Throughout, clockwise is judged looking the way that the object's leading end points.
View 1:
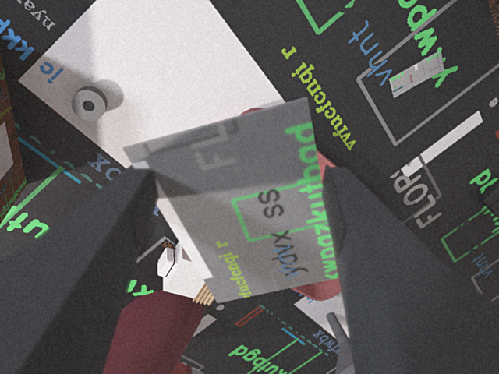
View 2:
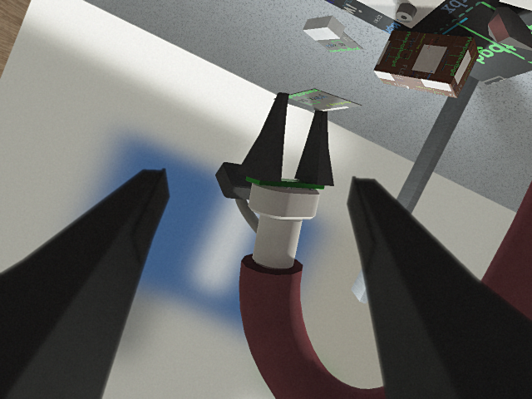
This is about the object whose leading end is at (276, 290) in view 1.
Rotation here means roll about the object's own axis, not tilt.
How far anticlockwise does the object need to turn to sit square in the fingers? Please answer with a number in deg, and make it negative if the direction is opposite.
-6

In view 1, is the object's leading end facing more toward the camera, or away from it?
away

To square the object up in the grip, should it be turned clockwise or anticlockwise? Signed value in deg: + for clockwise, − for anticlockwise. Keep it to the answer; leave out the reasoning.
6
